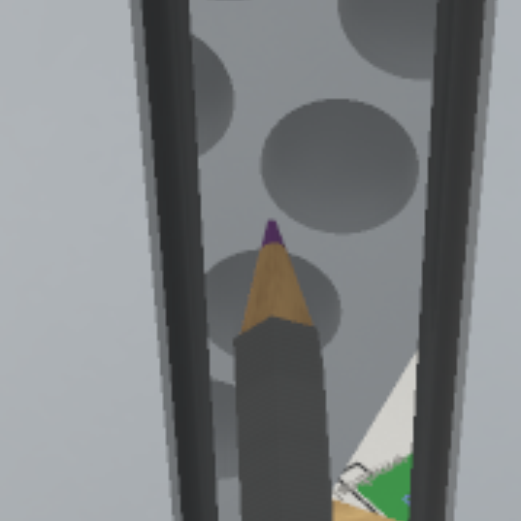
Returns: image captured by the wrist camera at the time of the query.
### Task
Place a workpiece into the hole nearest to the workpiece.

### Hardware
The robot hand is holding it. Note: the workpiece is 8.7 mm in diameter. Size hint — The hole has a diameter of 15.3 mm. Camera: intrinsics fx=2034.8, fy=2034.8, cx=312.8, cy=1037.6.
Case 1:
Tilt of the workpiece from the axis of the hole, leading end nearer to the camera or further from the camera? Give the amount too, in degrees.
4° nearer
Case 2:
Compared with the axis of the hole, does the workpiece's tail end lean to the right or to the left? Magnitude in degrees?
6° right
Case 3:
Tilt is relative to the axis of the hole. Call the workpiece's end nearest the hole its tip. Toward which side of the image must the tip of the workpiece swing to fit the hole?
Right
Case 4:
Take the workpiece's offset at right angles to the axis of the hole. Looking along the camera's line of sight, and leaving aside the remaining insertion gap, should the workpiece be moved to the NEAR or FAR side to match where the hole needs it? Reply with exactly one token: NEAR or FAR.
FAR
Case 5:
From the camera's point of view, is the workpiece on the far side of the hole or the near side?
The near side
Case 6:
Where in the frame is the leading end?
[271, 222]
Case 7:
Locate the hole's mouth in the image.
[339, 168]
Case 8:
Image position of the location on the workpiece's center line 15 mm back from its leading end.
[278, 348]
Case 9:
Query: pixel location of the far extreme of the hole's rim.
[332, 233]
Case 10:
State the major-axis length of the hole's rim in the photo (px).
158
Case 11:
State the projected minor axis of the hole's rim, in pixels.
134
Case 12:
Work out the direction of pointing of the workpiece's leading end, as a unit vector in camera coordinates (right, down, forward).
[-0.05, -0.91, 0.40]
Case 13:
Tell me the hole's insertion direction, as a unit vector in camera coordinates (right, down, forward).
[0.06, -0.88, 0.47]
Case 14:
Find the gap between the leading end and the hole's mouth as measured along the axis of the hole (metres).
0.010
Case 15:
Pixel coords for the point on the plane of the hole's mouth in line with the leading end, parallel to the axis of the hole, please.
[278, 148]
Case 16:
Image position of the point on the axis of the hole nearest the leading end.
[333, 243]
